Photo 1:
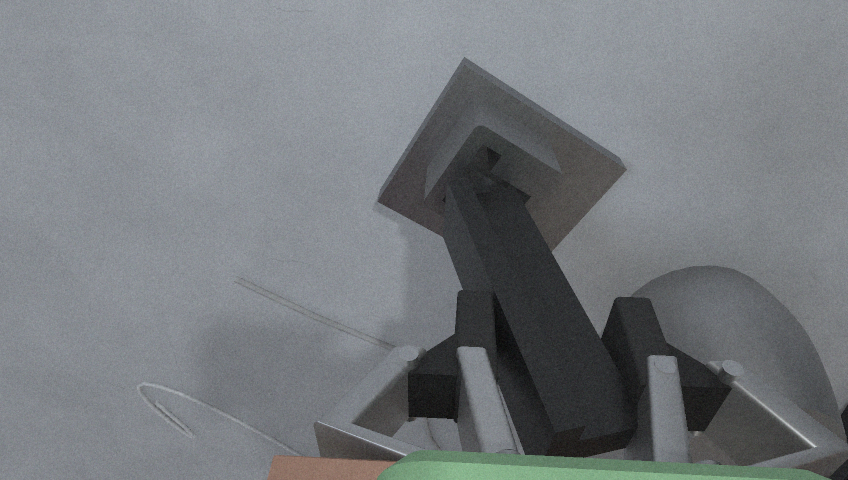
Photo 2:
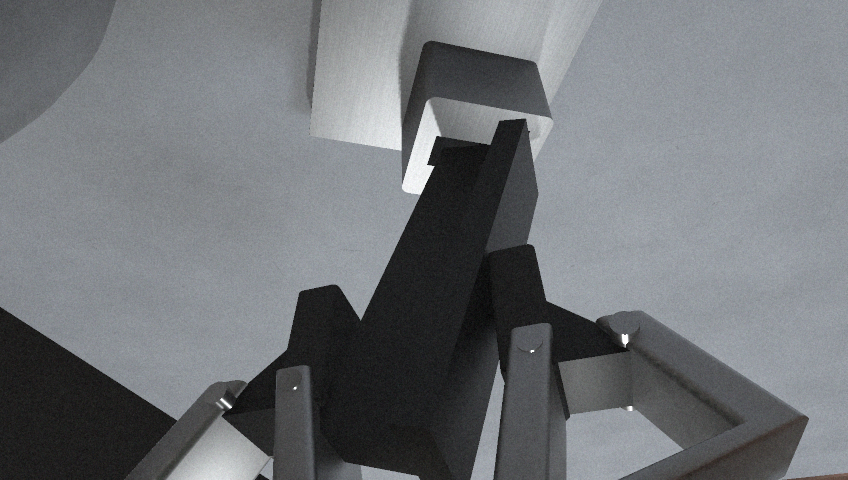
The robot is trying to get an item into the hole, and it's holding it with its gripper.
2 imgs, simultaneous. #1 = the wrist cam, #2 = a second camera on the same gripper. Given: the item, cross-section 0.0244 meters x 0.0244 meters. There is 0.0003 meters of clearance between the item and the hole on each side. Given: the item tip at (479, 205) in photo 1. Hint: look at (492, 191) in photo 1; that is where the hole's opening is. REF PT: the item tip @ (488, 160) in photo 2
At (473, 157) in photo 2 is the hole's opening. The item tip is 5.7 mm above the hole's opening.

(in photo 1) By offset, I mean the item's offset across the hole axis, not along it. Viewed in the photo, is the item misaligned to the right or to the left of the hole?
Left
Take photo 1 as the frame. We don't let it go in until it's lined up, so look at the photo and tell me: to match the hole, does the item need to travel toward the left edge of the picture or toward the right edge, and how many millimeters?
Toward the right edge, 4.7 mm
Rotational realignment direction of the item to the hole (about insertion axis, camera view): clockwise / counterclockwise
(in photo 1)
clockwise
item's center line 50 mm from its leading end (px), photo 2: (439, 295)
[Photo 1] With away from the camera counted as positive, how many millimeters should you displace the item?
-1.9 mm
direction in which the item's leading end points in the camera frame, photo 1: [-0.23, -0.69, 0.69]
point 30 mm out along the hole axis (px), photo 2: (484, 237)
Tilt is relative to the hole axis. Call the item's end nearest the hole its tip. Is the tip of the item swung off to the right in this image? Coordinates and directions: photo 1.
No.
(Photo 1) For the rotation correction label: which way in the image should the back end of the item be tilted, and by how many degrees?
Left, 14°
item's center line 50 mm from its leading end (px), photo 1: (534, 320)
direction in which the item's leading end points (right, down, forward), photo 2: [0.29, -0.68, 0.67]
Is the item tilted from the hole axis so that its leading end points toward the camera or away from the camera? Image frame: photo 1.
toward
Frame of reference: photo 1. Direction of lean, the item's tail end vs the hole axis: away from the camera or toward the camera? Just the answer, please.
away
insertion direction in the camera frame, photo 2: [-0.03, -0.78, 0.62]
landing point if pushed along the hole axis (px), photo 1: (478, 197)
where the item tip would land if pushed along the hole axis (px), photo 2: (486, 147)
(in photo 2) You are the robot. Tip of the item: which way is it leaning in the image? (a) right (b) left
a
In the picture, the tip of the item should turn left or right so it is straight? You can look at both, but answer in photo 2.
left
